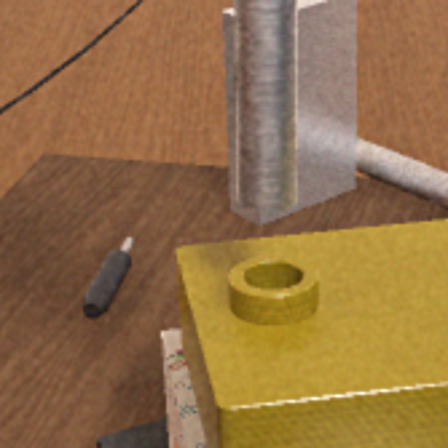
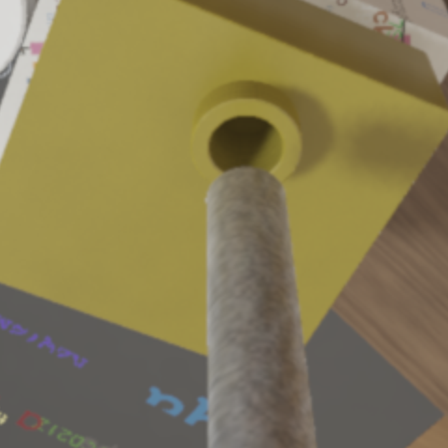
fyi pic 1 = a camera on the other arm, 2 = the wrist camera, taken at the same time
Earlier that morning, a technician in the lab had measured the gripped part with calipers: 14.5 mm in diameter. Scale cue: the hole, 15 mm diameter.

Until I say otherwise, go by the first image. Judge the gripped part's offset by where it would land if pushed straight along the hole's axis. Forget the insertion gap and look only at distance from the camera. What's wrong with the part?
Too close to the camera.
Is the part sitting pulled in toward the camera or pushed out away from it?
Pulled in toward the camera, 0.9 mm.
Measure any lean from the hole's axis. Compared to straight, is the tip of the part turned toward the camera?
Yes
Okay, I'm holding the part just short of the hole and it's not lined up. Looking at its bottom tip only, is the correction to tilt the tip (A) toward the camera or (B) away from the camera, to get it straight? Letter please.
B
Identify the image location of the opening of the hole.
(273,274)
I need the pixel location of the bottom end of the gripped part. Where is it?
(266,200)
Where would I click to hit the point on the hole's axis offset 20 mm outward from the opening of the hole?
(271,201)
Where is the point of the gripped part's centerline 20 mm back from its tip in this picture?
(266,122)
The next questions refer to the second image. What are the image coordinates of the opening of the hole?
(246,148)
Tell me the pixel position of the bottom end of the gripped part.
(246,199)
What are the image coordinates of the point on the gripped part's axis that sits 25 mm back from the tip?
(252,291)
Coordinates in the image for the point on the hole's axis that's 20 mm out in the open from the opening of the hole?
(246,204)
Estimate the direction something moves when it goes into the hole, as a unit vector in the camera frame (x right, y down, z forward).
[0.06, -0.52, 0.85]
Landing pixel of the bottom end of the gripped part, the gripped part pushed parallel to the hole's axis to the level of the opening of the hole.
(245,142)
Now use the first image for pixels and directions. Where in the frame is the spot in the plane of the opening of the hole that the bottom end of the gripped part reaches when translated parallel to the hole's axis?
(268,276)
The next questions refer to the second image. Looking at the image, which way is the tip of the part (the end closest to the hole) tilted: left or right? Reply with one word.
left
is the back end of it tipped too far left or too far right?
right
